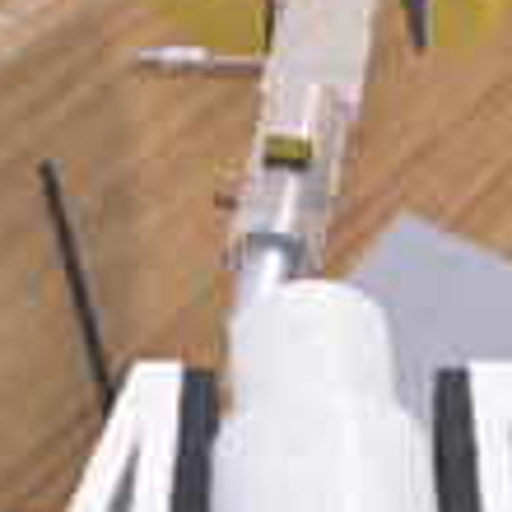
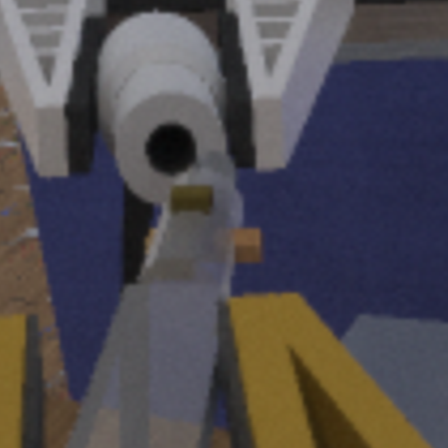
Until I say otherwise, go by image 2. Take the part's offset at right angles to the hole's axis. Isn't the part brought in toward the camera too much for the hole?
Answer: No
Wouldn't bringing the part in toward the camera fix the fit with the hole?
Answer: Yes
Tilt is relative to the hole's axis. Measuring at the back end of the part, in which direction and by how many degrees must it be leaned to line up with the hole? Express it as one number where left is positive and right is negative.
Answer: -11.0°
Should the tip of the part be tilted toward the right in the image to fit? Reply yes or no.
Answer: no
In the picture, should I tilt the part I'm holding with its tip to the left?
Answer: Yes
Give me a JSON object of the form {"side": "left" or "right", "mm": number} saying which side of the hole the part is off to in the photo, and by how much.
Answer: {"side": "right", "mm": 3}
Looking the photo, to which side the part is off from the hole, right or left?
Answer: Right
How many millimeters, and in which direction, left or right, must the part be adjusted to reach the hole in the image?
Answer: 3 mm, left
